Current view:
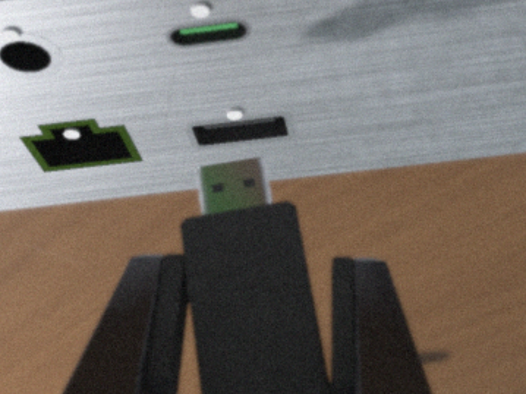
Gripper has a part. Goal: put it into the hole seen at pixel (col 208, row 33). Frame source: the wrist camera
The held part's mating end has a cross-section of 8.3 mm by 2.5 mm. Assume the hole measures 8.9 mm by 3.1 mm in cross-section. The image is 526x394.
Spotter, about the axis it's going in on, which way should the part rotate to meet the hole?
Counterclockwise
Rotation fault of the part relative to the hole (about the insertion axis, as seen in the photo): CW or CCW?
CW
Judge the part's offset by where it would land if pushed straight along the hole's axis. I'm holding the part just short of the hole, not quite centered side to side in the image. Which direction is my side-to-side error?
Rightward.
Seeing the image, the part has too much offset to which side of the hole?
The right
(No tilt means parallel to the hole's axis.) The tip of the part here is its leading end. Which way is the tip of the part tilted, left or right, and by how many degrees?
Left, 7.5 degrees
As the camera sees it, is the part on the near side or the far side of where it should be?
the far side
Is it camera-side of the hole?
No.
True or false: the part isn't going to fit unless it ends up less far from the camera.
True
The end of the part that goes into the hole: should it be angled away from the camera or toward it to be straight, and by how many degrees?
Away from the camera, 6.9°
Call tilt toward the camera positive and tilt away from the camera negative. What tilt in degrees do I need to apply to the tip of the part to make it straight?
-6.9°
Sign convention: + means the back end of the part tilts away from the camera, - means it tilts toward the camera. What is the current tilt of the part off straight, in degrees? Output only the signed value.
+6.9
